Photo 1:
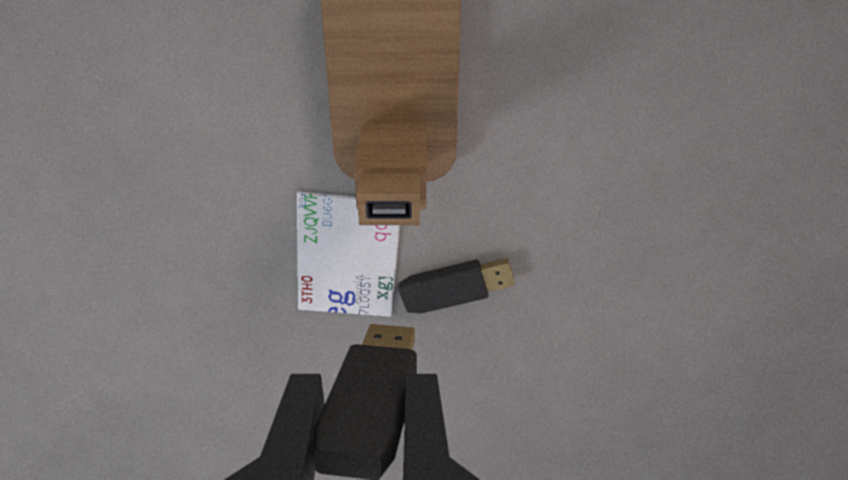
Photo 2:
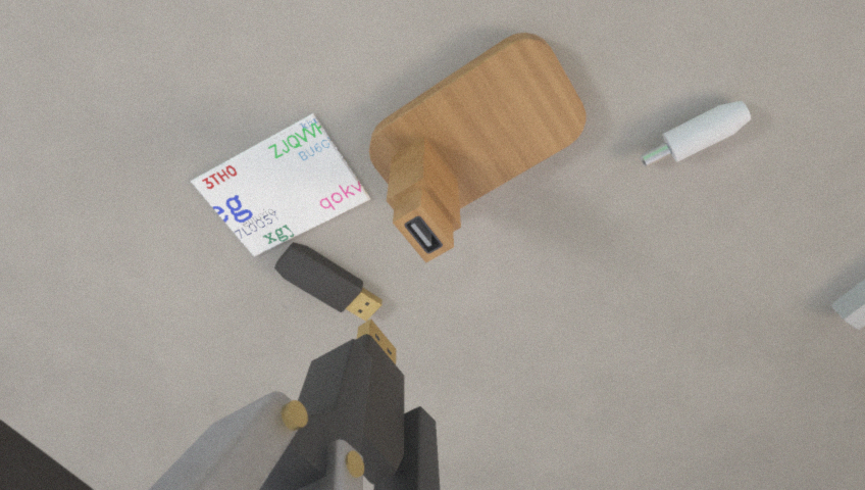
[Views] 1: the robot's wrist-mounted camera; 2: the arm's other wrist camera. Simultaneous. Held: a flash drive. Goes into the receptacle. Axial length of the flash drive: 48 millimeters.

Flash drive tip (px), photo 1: (392, 332)
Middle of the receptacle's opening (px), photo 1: (388, 210)
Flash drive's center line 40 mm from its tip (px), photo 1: (356, 438)
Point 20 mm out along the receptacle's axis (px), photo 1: (385, 247)
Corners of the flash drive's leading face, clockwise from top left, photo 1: (369, 323), (415, 326), (414, 341), (370, 337)
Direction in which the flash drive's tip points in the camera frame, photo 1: [0.14, -0.42, 0.90]
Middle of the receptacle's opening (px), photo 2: (423, 235)
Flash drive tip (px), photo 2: (377, 338)
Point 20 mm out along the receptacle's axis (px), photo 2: (422, 272)
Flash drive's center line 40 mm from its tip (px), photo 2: (368, 433)
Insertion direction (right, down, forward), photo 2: [0.00, -0.54, 0.84]
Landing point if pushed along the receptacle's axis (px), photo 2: (385, 263)
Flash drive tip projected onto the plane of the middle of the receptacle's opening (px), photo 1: (397, 255)
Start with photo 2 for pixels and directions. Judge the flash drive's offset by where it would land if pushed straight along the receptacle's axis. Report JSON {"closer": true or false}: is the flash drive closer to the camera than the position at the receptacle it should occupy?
{"closer": false}
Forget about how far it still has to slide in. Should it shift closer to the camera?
Yes
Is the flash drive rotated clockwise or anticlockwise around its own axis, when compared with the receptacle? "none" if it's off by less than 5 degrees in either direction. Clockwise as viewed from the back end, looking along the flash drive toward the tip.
none
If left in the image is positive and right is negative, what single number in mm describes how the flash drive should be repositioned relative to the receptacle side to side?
-11.3 mm
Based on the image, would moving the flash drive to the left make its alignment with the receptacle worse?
Yes
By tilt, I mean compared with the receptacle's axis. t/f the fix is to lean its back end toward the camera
false
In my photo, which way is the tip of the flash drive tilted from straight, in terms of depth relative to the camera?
Away from the camera
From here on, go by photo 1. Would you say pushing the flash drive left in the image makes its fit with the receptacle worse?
No
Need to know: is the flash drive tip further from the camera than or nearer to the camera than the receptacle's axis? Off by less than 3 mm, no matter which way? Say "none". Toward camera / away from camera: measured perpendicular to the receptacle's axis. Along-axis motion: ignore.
Further
